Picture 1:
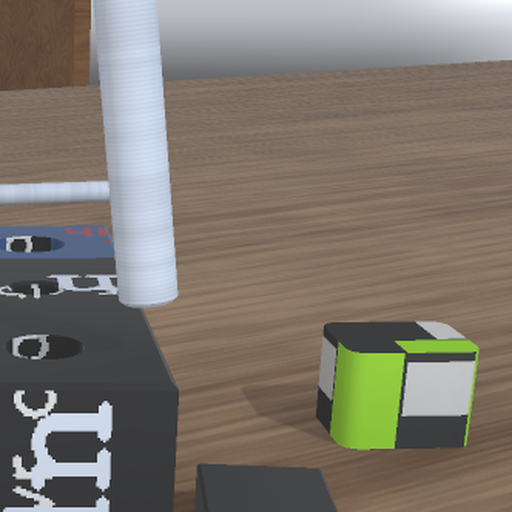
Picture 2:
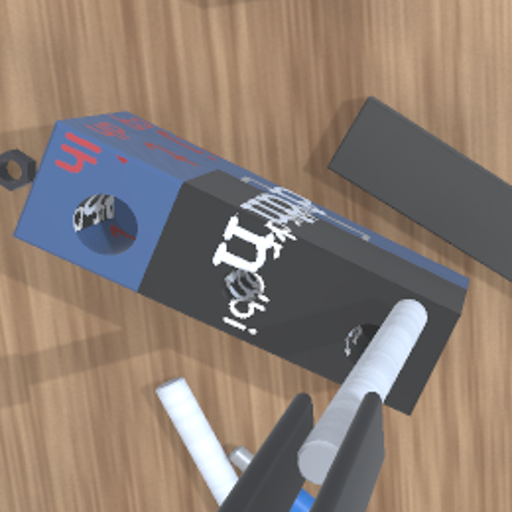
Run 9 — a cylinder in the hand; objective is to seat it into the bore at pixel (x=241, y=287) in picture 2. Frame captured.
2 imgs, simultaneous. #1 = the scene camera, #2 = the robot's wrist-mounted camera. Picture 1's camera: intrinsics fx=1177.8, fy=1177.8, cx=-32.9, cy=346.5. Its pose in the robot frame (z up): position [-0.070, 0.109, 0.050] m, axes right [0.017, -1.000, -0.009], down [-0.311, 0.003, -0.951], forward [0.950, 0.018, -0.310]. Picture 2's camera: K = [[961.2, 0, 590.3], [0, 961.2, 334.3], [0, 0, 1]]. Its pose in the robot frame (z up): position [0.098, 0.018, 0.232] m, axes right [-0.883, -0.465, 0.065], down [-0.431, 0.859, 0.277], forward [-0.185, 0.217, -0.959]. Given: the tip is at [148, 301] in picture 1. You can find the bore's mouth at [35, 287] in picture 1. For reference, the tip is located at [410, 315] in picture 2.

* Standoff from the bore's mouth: 9 mm
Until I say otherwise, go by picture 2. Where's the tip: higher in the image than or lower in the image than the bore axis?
Lower
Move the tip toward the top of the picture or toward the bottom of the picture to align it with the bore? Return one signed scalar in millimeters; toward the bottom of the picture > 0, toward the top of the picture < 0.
-5
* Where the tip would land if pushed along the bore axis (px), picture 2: [413, 306]
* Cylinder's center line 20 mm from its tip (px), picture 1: [137, 164]
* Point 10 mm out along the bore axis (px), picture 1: [36, 233]
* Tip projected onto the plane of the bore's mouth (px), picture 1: [146, 357]
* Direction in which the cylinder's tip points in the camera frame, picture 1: [0.12, 0.96, 0.27]
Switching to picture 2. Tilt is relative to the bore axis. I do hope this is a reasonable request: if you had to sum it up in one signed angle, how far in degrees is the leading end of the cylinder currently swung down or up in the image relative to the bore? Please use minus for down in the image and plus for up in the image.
+4°
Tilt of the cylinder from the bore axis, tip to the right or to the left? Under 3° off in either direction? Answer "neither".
Right
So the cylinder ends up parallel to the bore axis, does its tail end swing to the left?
No
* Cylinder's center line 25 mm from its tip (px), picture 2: [387, 353]
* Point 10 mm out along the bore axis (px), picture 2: [229, 297]
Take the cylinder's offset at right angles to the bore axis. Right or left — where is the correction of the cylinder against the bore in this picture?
Left
